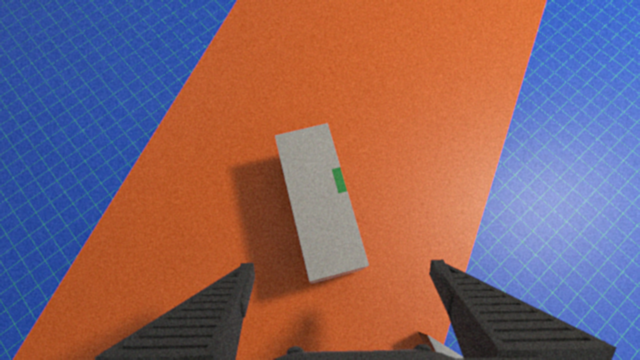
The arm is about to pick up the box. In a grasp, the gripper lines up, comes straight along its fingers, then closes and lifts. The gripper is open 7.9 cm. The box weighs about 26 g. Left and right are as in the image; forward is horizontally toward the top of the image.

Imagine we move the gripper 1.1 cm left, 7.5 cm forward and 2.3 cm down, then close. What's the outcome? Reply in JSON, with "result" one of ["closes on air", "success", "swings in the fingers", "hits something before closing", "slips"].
{"result": "closes on air"}

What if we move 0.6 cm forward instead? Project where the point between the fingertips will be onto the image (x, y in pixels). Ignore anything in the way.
[341, 255]

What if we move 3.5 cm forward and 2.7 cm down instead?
[338, 207]
